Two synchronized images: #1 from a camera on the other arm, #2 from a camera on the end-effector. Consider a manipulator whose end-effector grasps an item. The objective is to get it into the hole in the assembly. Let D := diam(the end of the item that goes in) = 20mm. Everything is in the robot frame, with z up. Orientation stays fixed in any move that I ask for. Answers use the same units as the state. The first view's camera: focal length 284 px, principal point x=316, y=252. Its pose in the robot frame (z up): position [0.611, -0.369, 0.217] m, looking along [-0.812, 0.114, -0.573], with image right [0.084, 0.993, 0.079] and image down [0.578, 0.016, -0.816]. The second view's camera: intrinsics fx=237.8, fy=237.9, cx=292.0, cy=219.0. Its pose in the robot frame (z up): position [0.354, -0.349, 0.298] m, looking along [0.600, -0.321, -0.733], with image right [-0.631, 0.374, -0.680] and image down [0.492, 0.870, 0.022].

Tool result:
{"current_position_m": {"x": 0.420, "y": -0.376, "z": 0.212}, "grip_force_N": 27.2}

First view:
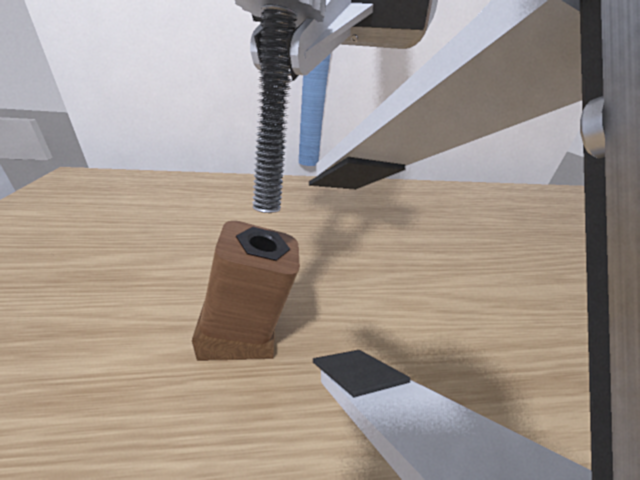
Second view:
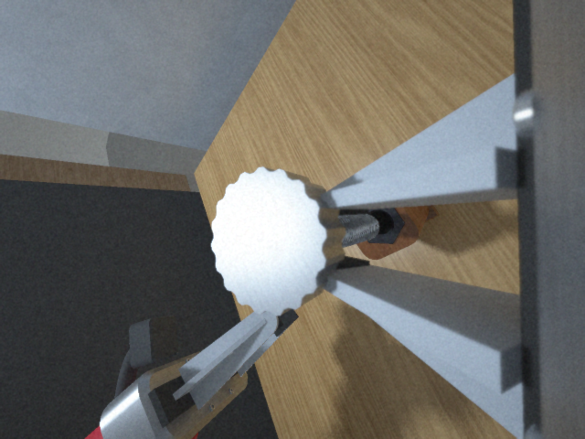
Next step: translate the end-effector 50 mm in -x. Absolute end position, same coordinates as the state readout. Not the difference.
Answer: {"x": 0.370, "y": -0.376, "z": 0.212}
